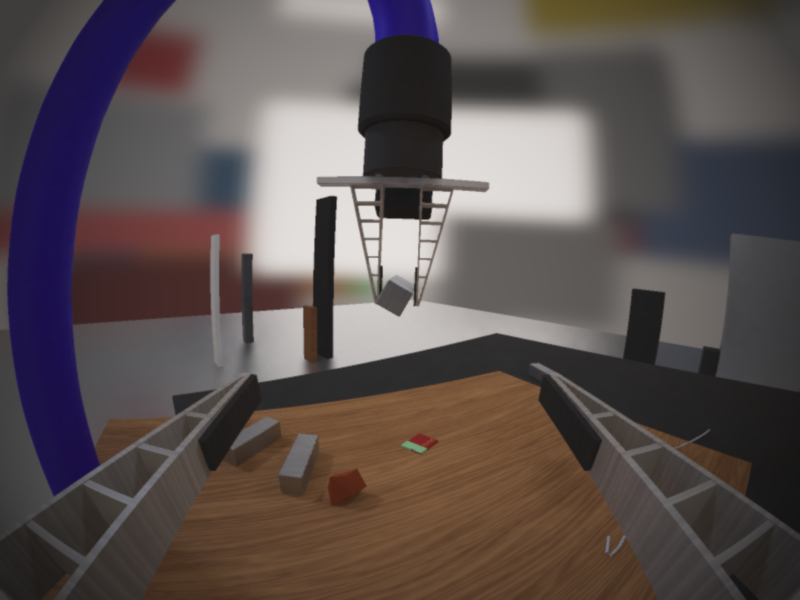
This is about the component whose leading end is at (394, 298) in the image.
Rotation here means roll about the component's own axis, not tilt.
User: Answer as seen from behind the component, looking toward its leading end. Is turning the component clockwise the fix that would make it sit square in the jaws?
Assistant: Yes
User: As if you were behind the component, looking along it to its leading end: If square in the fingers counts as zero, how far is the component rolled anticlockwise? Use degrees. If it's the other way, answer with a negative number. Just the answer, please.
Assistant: 27
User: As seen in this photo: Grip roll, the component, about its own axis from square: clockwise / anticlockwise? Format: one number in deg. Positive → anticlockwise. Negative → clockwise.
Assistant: -27
